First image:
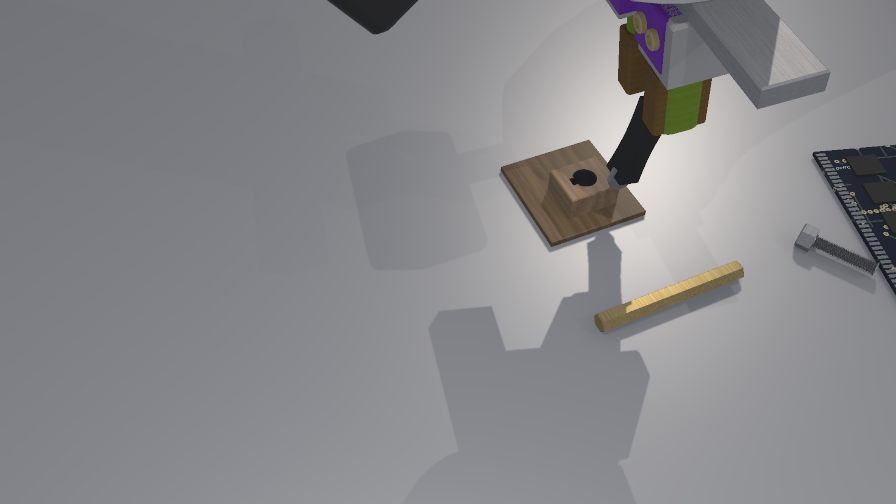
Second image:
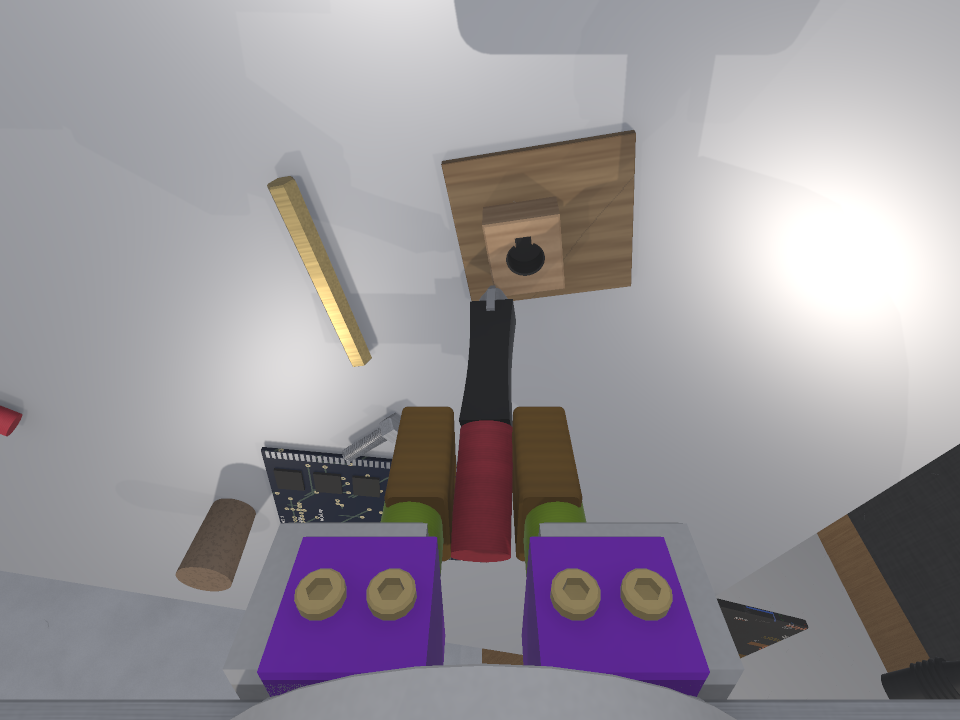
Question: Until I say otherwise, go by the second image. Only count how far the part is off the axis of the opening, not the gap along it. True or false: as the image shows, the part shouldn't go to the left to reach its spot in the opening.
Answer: True

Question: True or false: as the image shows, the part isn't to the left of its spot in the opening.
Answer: False

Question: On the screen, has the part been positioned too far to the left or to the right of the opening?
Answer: It has been positioned too far to the left.

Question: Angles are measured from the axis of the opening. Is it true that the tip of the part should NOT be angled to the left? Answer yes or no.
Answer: no

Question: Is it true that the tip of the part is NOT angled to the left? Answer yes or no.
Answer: yes

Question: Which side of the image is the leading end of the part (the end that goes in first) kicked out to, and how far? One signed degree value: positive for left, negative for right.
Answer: -2.7°

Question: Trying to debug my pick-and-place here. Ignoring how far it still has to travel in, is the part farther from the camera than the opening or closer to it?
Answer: Farther

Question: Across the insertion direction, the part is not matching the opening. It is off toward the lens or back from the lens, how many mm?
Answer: Back from the lens, 9 mm.

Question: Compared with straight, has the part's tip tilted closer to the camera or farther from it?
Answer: Closer to the camera.

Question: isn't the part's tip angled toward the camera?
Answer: yes

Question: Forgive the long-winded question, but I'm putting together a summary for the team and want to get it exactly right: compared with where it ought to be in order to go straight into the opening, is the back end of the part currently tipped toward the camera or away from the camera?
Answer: Away
